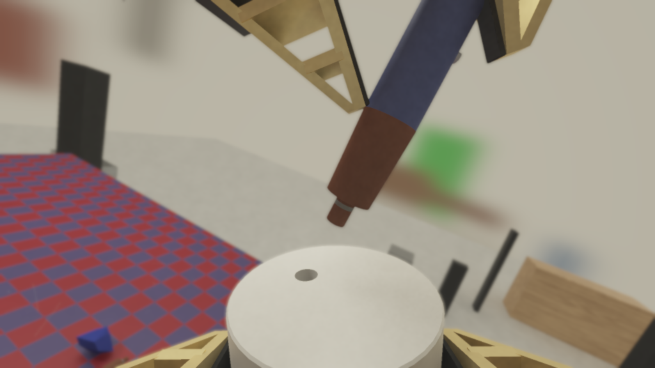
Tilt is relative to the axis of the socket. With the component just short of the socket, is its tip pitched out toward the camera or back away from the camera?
Back away from the camera

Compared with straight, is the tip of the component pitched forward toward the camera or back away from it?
The tip is pitched back away from the camera.

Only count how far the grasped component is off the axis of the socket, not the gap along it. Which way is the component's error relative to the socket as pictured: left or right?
Right

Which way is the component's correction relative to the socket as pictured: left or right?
Left

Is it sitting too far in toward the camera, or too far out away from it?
Too far out away from it

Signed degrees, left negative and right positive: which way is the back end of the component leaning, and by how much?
+27°

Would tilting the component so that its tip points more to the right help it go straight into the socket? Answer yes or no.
yes

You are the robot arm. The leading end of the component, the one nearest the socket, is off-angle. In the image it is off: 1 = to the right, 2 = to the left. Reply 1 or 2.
2
